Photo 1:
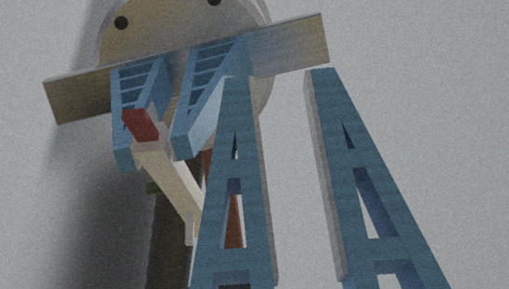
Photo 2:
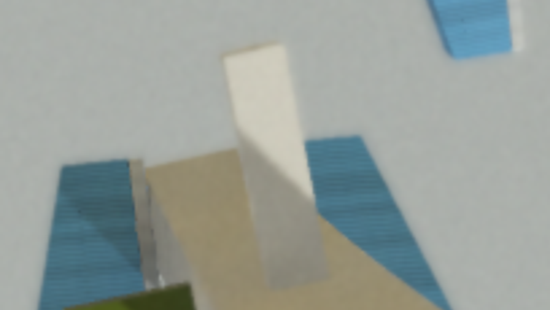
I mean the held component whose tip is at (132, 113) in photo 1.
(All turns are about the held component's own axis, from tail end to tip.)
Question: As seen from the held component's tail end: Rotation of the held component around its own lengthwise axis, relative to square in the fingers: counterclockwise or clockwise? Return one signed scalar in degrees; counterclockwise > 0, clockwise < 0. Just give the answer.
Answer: 7
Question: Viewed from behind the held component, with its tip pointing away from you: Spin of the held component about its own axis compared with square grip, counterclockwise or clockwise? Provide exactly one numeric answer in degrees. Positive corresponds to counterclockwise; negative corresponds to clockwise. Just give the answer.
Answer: 7
